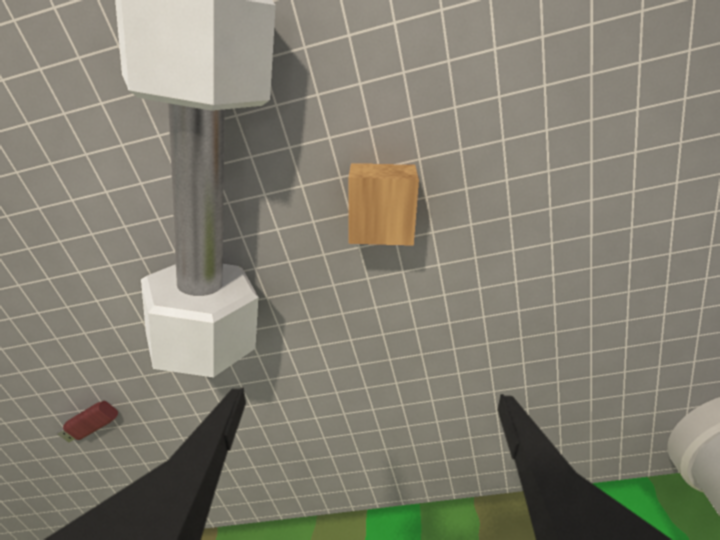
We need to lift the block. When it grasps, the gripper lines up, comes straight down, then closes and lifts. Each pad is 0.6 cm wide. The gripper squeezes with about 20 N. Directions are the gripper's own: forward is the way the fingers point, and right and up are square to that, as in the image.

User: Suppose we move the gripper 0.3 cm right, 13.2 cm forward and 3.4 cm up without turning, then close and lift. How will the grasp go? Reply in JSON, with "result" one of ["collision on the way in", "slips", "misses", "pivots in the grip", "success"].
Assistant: {"result": "misses"}
